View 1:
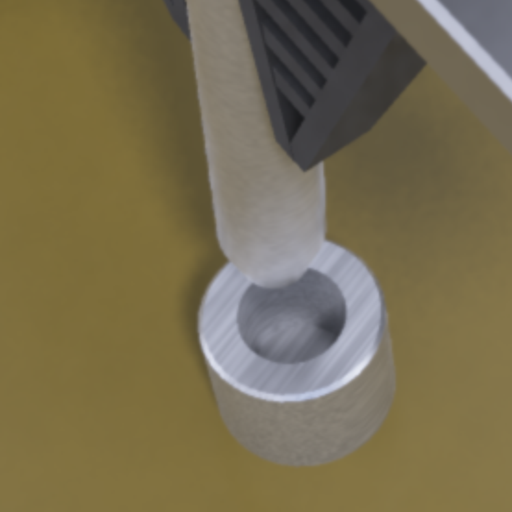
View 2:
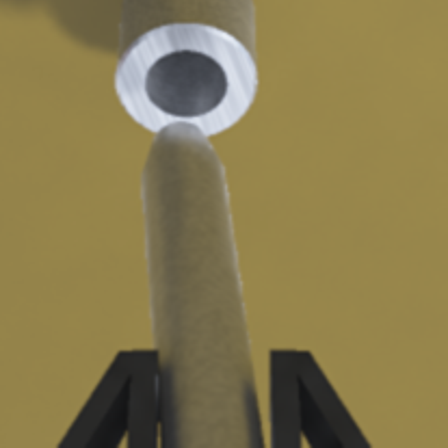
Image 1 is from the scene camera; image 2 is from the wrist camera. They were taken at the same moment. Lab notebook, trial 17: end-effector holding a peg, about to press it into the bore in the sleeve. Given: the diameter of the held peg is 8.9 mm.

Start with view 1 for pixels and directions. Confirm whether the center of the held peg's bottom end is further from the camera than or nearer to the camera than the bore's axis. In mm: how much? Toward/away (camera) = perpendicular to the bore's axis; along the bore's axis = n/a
0.5 mm further
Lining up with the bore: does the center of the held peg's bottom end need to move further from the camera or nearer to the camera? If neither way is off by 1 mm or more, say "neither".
neither
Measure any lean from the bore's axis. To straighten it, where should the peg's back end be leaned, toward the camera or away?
It should be leaned away from the camera.
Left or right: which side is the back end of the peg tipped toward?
Right
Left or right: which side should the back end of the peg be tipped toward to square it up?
Left
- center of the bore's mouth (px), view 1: (291,314)
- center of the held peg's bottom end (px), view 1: (274,255)
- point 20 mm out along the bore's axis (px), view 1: (266,193)
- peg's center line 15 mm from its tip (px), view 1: (266,171)
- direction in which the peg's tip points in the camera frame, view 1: [-0.03, 0.50, 0.86]
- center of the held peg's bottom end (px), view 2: (179,143)
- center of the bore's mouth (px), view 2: (186,84)
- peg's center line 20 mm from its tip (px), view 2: (194,285)
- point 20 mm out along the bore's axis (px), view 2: (182,213)
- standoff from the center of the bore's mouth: 9.5 mm
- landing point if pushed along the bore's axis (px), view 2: (181,85)
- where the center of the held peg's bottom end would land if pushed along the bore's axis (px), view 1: (285,310)
